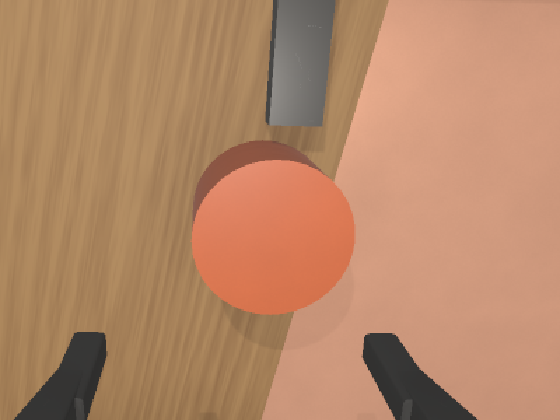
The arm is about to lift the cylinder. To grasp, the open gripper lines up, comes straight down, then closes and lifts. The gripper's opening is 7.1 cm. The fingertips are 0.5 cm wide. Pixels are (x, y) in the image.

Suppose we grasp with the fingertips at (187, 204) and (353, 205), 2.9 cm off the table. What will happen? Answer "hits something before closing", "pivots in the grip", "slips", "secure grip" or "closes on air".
secure grip
